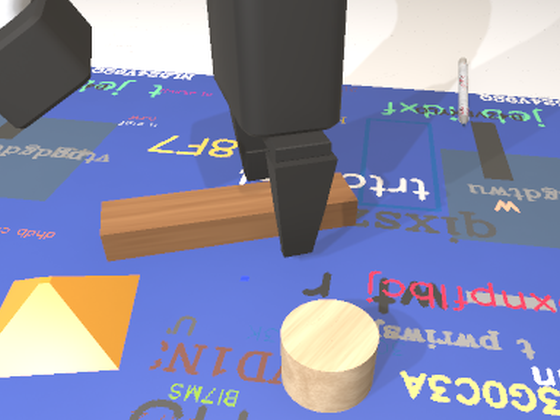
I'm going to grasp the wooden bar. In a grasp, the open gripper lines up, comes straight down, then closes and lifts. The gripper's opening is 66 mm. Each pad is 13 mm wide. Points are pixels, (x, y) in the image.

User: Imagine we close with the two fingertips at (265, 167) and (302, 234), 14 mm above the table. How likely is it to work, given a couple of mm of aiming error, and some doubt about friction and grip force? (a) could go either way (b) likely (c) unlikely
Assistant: a
